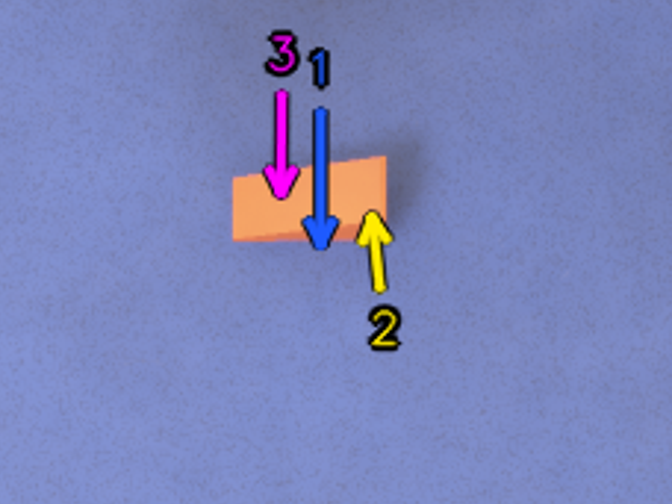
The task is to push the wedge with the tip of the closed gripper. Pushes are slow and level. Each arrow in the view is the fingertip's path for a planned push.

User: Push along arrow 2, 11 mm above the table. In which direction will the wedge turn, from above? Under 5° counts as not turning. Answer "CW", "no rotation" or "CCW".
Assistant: CCW
